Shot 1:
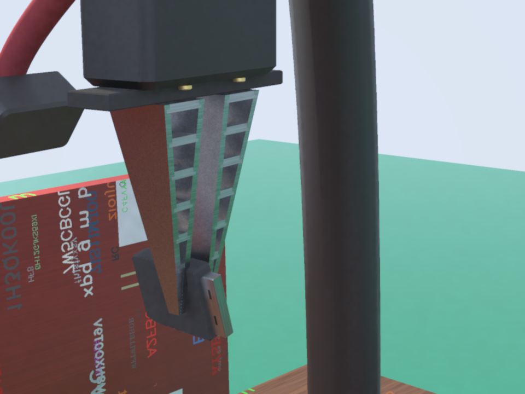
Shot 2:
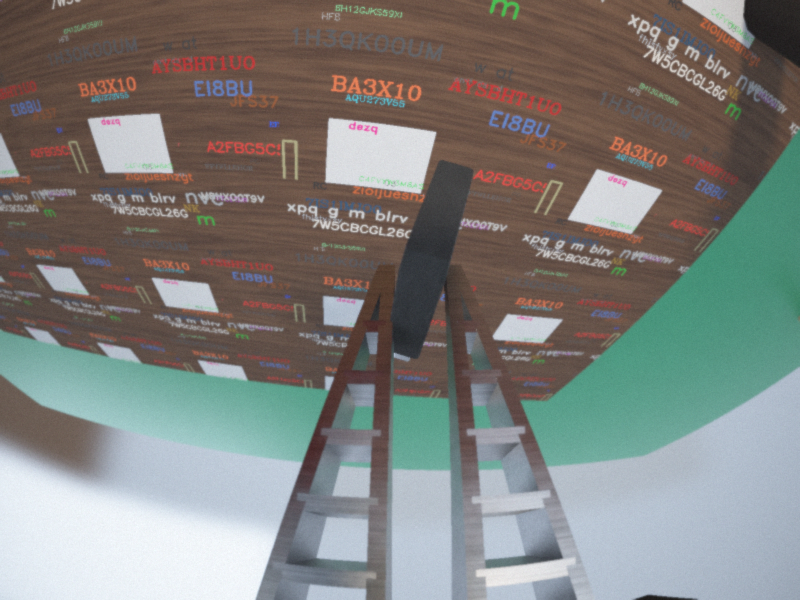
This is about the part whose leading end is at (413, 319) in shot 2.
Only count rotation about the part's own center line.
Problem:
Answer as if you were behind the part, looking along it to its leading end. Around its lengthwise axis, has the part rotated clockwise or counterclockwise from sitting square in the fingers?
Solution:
clockwise
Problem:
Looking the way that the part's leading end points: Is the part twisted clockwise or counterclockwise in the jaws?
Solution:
clockwise
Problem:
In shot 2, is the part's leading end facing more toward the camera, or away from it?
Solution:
away
